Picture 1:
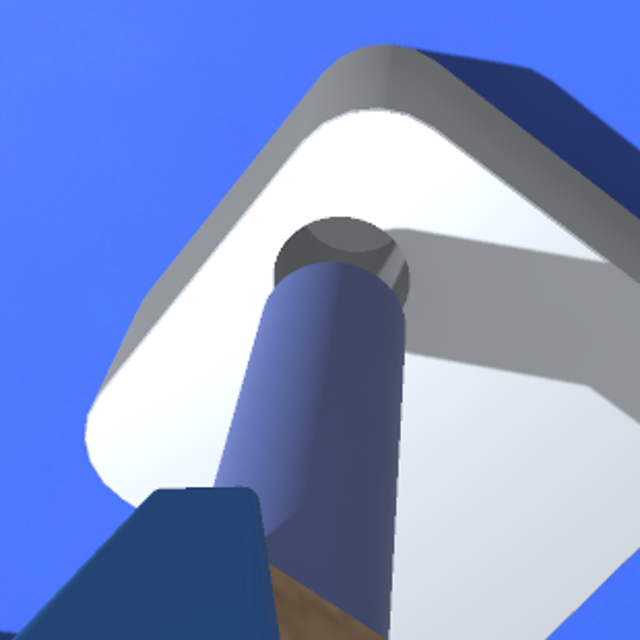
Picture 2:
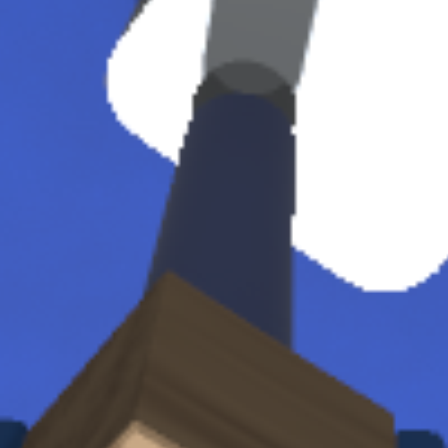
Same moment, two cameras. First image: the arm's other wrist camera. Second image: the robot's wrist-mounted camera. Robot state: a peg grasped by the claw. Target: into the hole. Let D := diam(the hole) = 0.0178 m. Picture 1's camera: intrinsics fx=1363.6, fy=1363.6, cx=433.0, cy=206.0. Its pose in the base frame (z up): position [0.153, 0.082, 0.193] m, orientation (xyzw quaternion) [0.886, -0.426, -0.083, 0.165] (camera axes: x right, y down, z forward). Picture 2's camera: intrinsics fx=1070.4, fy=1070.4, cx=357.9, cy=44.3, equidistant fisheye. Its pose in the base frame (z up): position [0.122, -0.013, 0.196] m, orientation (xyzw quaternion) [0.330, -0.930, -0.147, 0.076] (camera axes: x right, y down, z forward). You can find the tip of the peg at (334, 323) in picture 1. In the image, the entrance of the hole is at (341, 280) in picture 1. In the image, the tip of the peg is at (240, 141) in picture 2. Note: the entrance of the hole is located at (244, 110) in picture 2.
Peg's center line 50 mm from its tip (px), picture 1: (291, 579)
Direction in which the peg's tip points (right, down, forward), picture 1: [0.01, -0.36, 0.93]
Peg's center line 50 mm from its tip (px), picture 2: (216, 320)
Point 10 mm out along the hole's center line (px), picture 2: (240, 134)
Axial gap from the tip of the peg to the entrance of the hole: 13 mm
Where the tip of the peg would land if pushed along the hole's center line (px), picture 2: (244, 110)
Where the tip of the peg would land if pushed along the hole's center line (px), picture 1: (341, 280)
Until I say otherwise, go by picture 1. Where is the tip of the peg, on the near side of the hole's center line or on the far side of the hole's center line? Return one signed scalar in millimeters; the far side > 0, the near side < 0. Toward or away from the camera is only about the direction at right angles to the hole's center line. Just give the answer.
0
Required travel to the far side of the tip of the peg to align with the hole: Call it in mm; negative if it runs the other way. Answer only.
0
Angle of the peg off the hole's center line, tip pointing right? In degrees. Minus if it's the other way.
0.0
